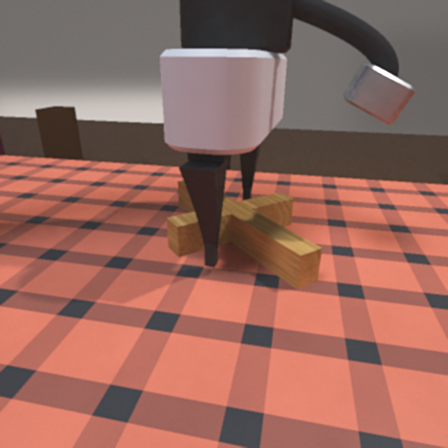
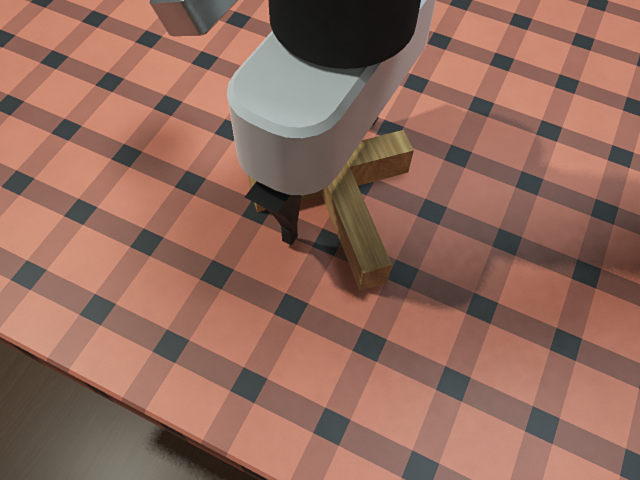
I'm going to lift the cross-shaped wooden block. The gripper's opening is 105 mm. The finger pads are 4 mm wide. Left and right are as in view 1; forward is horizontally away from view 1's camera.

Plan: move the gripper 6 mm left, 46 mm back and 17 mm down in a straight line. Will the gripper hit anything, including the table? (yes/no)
yes
